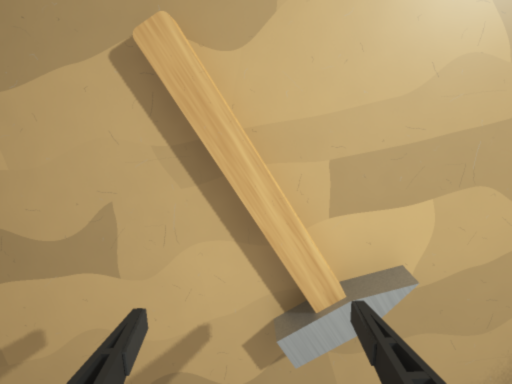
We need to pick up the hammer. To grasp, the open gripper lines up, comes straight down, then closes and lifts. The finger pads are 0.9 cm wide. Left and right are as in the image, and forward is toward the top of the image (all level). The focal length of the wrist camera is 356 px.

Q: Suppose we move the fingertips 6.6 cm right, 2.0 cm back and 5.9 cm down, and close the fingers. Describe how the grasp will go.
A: A finger hits the hammer on the way in.

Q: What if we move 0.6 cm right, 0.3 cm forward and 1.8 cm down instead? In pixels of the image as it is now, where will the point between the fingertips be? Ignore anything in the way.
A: (262, 283)

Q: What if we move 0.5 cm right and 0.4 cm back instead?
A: (263, 323)

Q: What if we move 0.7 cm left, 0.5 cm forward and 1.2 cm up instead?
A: (228, 323)

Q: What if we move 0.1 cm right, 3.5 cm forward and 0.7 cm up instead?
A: (253, 235)

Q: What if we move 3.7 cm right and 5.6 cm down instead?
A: (317, 250)

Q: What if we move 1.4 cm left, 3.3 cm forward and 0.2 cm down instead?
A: (208, 232)

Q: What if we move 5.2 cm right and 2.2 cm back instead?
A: (379, 360)

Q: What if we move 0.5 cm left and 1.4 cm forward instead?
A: (237, 282)
